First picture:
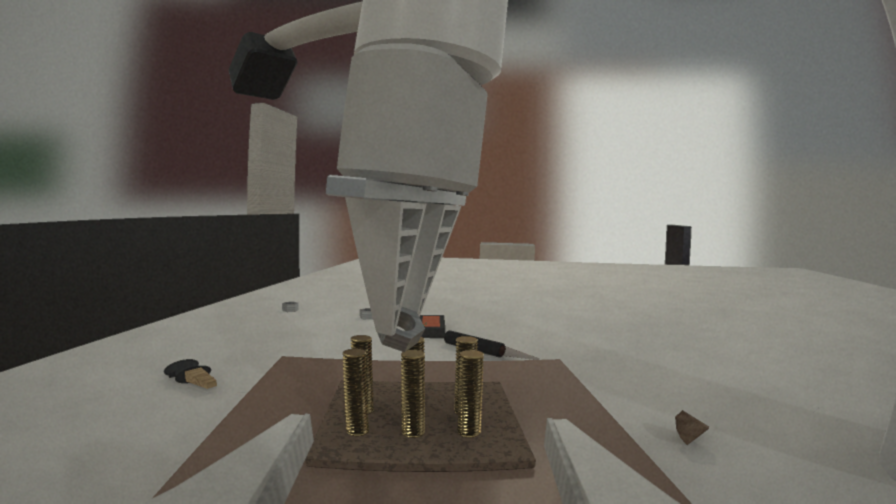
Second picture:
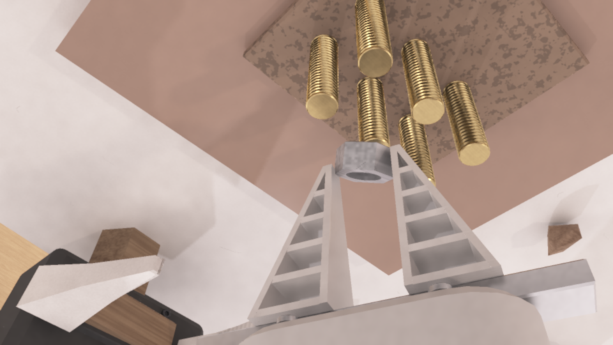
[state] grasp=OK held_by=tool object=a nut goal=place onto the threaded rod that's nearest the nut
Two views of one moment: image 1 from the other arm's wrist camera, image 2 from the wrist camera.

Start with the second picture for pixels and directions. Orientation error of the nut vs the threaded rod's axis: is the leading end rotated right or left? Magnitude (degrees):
right, 9.2°
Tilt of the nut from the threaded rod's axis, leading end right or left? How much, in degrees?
right, 9.2°
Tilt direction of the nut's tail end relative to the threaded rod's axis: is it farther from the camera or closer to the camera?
farther
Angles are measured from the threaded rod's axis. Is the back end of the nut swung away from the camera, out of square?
Yes
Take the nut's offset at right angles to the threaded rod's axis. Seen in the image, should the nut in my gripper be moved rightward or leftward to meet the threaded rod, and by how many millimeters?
Rightward, 2.6 mm
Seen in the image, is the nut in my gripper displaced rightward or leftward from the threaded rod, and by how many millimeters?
Leftward, 2.6 mm
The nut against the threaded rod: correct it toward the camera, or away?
away
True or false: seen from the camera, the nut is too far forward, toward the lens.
True
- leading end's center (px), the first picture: x=396, y=335
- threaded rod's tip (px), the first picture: x=412, y=353
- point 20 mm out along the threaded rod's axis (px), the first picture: x=413, y=304
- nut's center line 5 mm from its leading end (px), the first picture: x=400, y=326
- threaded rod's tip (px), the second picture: x=374, y=150
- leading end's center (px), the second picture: x=366, y=149
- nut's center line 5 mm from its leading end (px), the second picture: x=364, y=165
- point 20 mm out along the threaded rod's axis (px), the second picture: x=378, y=194
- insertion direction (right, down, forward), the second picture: [0.04, -0.68, 0.74]
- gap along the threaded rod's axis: 6.9 mm
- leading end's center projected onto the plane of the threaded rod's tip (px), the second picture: x=365, y=134
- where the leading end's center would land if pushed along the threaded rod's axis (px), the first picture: x=396, y=351
